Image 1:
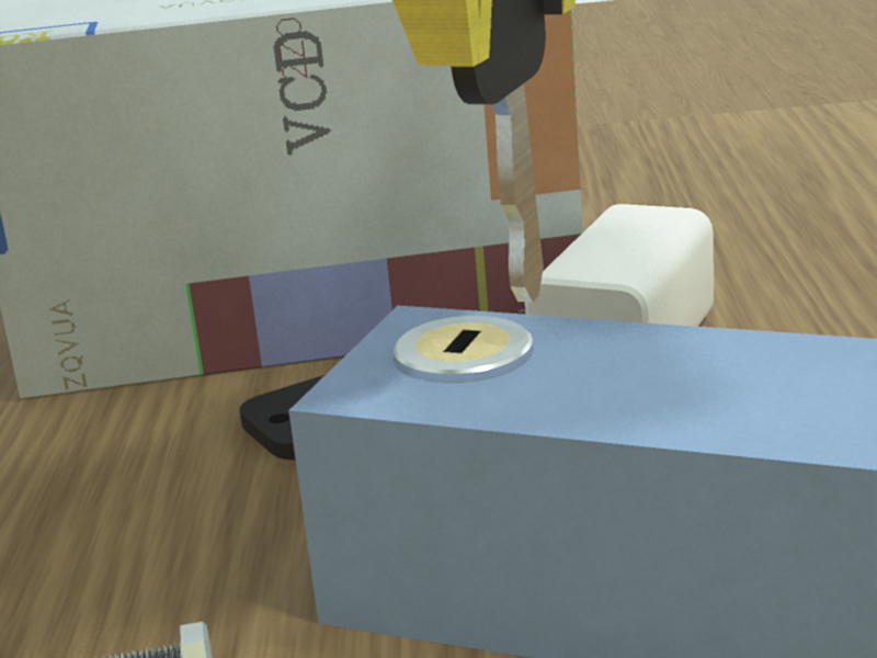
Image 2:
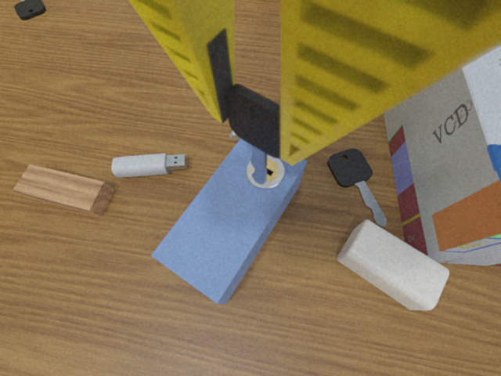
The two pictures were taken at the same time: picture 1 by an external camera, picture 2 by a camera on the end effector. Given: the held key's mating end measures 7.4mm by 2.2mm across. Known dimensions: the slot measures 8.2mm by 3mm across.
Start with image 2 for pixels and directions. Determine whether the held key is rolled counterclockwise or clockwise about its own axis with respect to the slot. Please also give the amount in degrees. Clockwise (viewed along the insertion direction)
3.8 degrees clockwise
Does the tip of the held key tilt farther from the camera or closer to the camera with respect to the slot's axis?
Closer
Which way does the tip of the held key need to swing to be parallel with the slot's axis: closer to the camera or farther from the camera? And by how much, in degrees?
2.4 degrees farther
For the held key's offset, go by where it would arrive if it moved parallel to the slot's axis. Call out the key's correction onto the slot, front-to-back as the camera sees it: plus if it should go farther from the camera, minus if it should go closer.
+9 mm
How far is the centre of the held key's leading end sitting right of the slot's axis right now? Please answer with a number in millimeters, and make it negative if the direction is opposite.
-3
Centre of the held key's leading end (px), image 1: (528, 298)
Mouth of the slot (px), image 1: (462, 341)
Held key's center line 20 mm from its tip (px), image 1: (513, 160)
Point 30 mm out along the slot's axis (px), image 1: (444, 135)
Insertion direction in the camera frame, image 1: [0.09, 0.92, 0.39]
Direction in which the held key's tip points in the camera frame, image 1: [0.13, 0.91, 0.40]
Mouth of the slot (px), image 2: (265, 170)
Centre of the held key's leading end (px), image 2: (258, 181)
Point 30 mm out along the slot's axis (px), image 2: (267, 136)
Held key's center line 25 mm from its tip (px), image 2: (258, 151)
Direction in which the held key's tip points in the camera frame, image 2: [0.04, 0.44, 0.90]
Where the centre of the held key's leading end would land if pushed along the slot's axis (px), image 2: (258, 186)
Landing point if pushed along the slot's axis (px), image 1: (531, 341)
